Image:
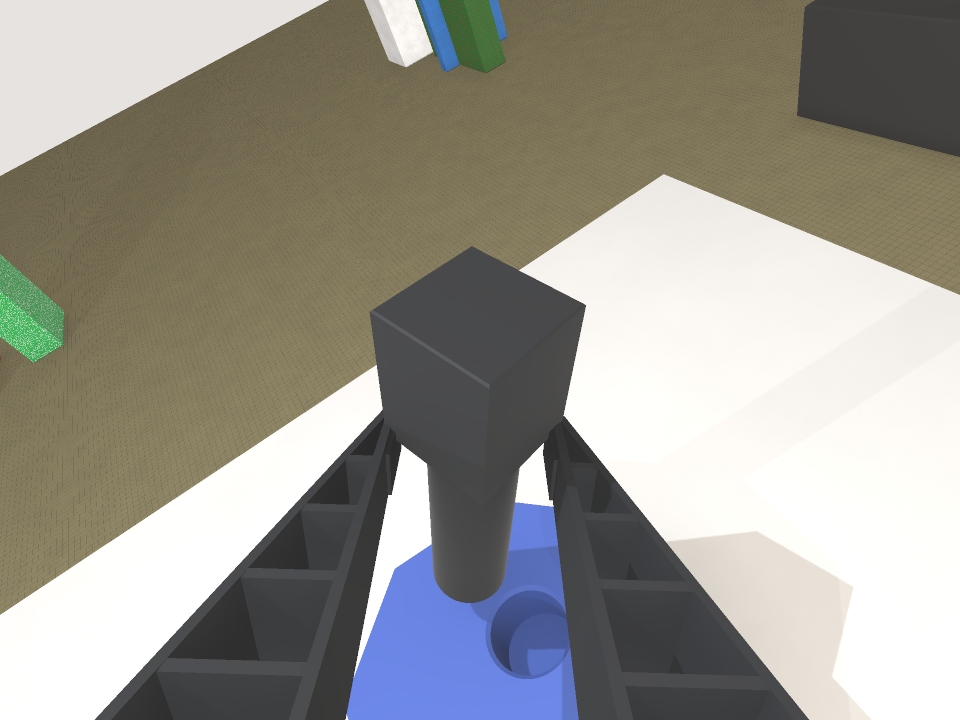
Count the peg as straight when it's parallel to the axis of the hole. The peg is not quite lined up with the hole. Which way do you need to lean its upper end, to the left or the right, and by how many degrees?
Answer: To the left, 20°
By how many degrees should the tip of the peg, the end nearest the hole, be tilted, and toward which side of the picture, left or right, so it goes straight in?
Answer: 20° to the right
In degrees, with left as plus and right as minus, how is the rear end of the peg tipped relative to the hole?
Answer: -20°
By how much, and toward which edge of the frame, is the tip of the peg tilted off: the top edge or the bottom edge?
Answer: 2° toward the bottom edge
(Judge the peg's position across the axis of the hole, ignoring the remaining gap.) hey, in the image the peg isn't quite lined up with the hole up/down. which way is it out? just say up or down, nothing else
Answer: up
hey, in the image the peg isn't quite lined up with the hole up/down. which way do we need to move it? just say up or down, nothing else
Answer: down
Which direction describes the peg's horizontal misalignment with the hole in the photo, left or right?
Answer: Left
